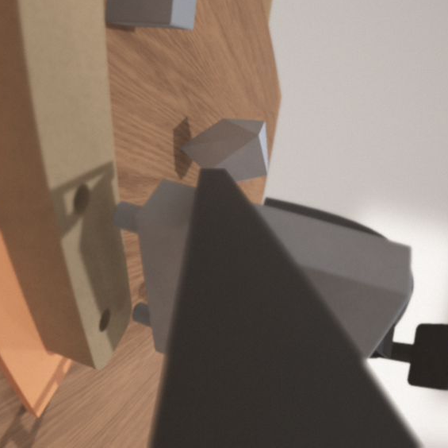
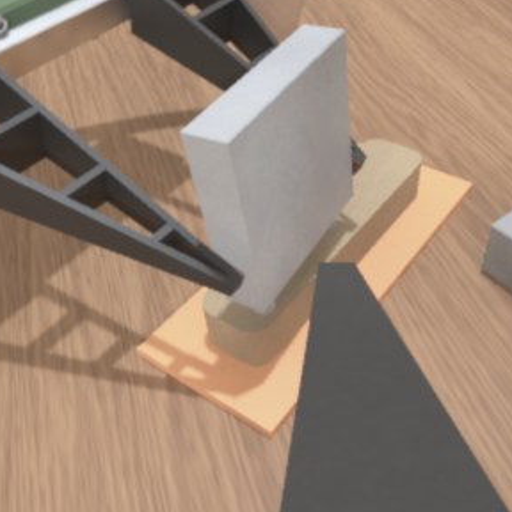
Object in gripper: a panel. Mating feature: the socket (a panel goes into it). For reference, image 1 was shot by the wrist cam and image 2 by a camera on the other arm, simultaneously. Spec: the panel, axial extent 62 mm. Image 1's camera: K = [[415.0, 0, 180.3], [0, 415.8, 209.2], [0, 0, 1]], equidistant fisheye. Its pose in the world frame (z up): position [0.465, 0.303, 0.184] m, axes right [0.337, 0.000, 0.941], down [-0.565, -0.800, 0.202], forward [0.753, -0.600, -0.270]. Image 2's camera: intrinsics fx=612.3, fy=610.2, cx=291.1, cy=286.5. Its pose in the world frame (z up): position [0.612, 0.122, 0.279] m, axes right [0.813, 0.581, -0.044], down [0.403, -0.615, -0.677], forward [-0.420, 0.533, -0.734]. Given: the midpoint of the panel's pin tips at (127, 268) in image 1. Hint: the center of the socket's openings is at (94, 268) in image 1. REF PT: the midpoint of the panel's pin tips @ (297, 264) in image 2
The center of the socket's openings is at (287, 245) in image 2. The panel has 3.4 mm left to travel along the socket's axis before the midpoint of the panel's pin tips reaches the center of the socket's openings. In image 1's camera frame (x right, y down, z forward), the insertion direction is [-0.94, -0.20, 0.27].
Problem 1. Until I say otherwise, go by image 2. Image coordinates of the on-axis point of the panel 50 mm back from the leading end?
(276, 120)
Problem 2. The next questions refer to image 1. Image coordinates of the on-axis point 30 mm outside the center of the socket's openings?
(219, 302)
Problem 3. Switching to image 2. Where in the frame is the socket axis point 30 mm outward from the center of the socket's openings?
(282, 170)
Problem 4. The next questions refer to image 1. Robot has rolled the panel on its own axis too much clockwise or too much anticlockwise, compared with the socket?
anticlockwise
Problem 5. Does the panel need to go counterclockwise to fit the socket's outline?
No
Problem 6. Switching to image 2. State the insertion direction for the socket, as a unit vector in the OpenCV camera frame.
[0.04, 0.68, 0.73]
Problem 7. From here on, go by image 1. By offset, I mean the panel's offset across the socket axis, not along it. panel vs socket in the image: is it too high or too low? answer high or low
high
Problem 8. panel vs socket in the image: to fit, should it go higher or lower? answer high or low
low
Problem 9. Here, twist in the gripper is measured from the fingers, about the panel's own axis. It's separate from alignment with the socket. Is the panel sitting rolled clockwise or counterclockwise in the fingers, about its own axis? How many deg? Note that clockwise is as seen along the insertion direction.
counterclockwise, 5.9 degrees
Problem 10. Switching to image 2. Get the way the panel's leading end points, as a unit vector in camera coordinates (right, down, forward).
[0.11, 0.69, 0.71]
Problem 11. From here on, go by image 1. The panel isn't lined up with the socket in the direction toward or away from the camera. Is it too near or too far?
Too far
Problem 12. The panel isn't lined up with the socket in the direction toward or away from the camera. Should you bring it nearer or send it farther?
Nearer
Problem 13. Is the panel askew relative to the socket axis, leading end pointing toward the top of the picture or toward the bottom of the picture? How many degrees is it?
up, 3.7 degrees
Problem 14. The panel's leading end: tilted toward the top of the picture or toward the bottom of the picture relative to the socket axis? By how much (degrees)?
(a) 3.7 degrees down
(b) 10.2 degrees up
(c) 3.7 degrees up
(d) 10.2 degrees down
c
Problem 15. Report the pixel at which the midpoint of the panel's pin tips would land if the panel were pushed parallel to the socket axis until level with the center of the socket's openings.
(116, 265)
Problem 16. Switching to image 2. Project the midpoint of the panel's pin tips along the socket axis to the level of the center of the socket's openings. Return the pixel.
(297, 272)
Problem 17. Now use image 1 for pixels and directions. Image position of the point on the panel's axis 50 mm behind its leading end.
(319, 330)
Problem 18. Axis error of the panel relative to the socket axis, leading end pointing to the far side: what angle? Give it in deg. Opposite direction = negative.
1.6
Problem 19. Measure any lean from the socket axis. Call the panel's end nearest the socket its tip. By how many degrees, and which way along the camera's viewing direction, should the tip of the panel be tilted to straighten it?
1.6° toward the camera
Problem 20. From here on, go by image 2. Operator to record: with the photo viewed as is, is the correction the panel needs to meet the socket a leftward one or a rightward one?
Leftward
